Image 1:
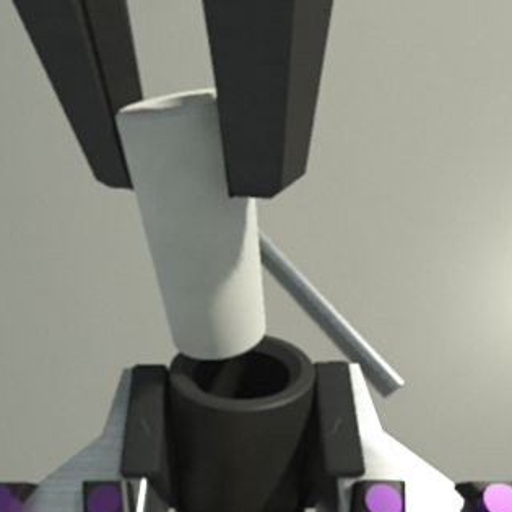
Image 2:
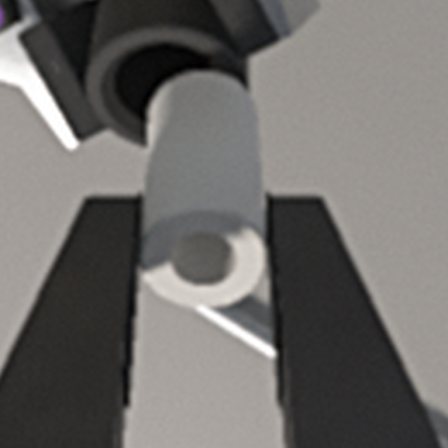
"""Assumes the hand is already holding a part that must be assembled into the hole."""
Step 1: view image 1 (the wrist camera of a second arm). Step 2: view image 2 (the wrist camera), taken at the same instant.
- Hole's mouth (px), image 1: [241, 364]
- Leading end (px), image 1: [218, 330]
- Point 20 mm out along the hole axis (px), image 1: [243, 236]
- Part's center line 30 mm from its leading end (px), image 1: [182, 117]
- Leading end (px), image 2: [203, 119]
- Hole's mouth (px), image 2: [167, 93]
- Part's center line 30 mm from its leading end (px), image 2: [203, 250]
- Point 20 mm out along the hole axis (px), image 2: [159, 192]
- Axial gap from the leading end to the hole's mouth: 4.1 mm
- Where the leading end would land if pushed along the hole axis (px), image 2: [204, 100]
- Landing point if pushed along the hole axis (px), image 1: [218, 352]
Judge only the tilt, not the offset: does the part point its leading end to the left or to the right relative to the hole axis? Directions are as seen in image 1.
Right
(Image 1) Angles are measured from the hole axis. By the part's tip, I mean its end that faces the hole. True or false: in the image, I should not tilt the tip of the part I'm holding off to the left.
False
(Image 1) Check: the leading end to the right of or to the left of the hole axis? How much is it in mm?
Left, 3.7 mm
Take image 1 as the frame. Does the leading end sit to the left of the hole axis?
Yes
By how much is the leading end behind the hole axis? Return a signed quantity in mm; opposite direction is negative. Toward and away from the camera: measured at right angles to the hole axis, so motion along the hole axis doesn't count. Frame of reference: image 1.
3.9
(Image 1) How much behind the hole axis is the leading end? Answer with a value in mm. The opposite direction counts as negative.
3.9
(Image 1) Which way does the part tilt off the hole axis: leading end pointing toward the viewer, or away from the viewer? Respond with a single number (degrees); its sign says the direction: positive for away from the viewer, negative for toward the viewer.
7
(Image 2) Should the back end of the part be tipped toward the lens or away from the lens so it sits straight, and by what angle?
Away from the lens, 10°
